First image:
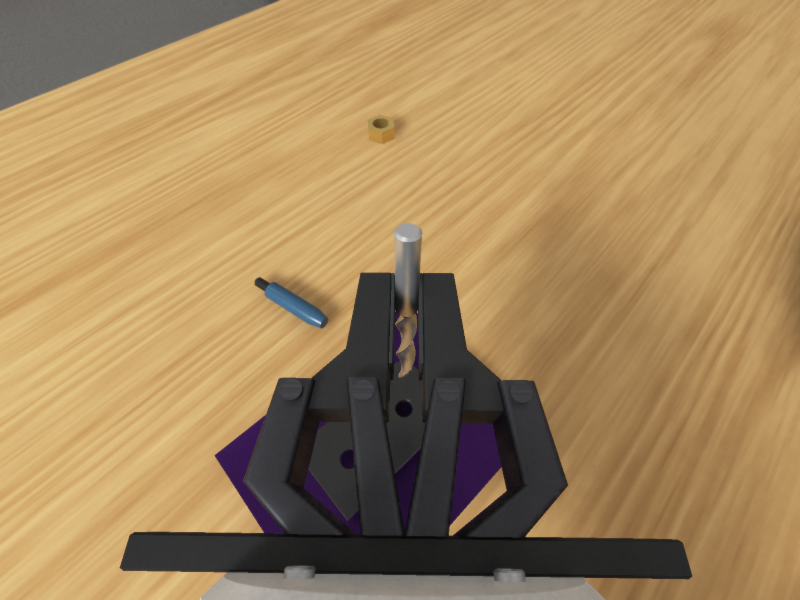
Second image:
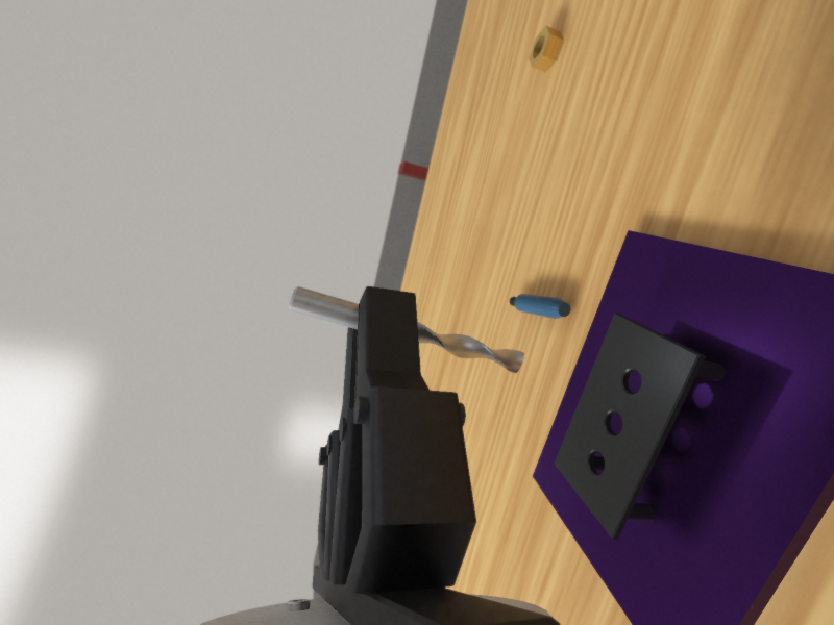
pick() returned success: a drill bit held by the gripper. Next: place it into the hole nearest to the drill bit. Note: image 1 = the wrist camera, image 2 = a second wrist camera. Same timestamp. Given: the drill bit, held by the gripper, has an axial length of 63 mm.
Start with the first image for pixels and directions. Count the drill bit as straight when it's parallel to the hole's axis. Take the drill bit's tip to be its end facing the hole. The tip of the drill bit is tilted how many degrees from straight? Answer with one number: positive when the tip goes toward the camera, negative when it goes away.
+7°

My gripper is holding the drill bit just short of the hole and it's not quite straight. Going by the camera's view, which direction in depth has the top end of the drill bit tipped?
Away from the camera

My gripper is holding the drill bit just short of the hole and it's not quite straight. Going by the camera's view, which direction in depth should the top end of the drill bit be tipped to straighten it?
Toward the camera
